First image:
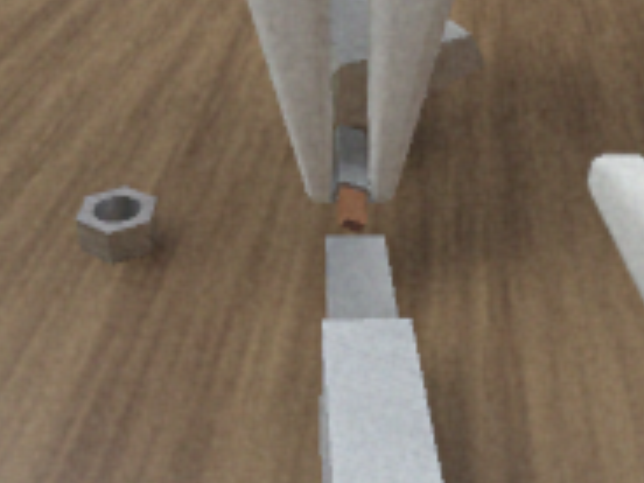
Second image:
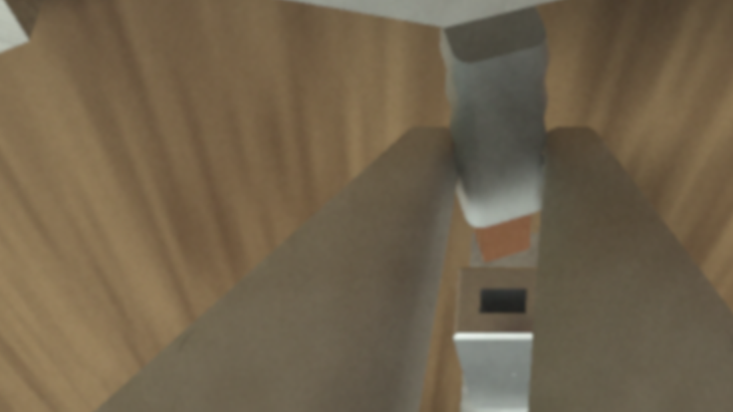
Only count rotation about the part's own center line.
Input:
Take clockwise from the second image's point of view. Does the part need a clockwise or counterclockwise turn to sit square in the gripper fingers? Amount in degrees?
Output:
Clockwise, 20°

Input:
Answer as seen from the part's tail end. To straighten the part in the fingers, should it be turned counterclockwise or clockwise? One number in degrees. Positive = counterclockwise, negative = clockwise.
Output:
-20

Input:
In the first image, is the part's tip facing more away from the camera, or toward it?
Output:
Toward
